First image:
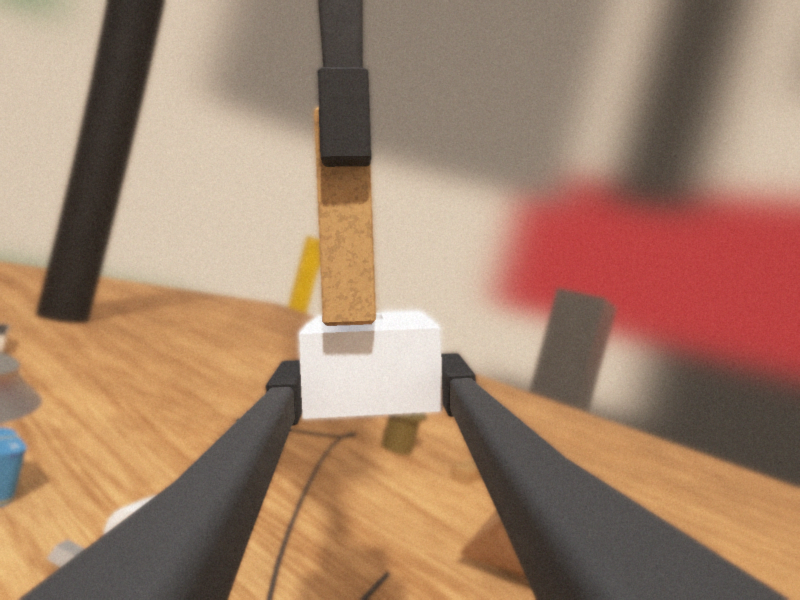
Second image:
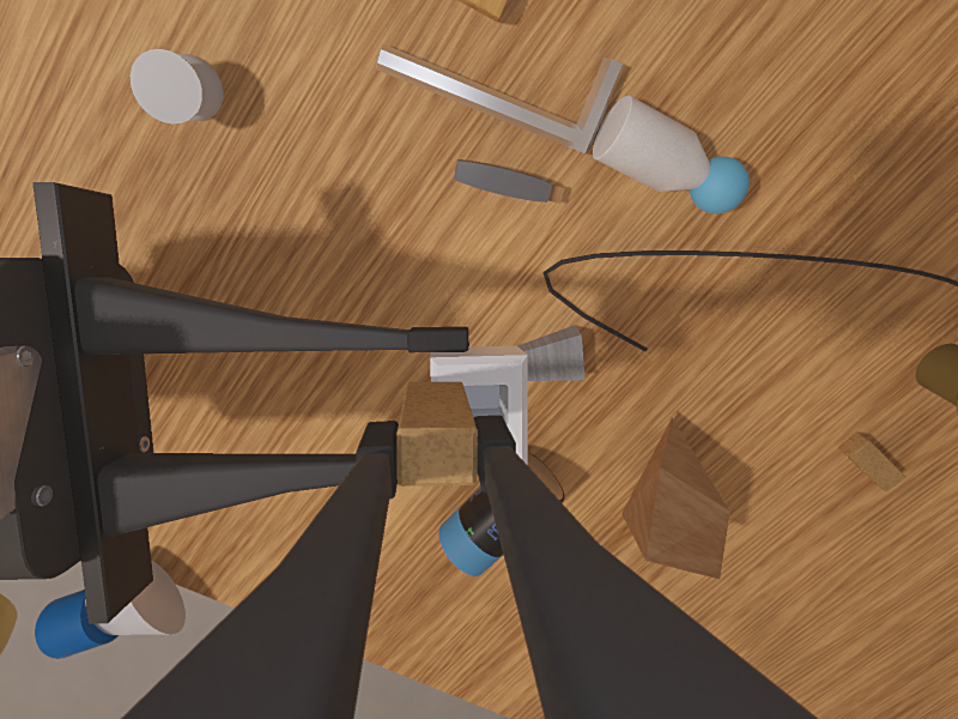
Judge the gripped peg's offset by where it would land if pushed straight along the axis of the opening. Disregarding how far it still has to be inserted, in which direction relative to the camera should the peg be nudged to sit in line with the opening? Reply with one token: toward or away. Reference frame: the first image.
away
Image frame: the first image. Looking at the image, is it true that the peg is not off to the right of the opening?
Yes
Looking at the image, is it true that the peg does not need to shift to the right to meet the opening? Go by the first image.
No
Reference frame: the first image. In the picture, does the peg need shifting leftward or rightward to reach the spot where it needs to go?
It needs shifting rightward.
